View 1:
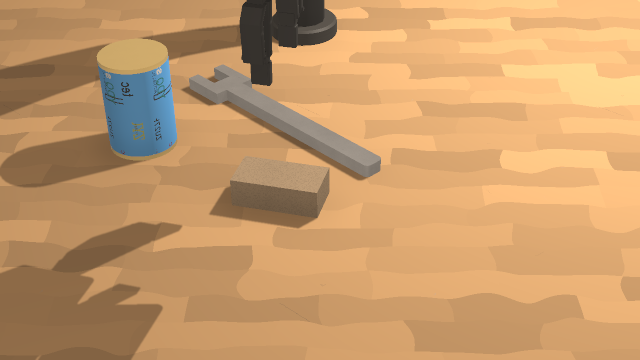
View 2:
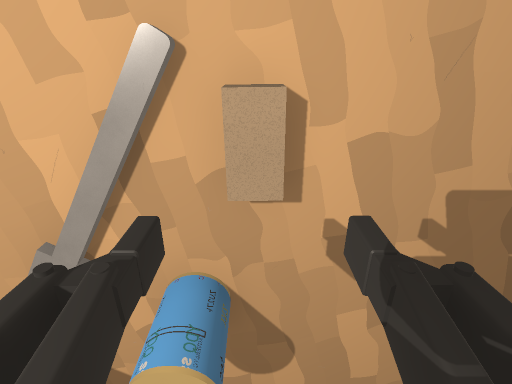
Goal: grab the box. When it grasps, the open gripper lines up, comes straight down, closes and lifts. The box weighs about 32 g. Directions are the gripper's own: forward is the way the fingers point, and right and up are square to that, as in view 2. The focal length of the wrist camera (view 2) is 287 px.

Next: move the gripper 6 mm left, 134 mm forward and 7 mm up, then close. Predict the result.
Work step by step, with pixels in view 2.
Open fingertips: (203, 136) and (290, 136)
Their height above the table: 19 mm
Way in: clear.
The fingers overlap it by 11 mm from their tips.
Width at the pads: 46 mm
Once gripped, the pads press on it head-on.
Weight: about 32 g
Center of mass: (254, 143), 7 mm horizontally from the middle of where it's gripped
The pads can hold that.
Answer: It's held firmly, and lifts cleanly.

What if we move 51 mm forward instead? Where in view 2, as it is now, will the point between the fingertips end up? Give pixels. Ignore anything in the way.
(254, 184)

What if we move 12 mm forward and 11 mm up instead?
(254, 197)

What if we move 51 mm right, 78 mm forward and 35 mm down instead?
(329, 216)

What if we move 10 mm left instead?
(227, 236)
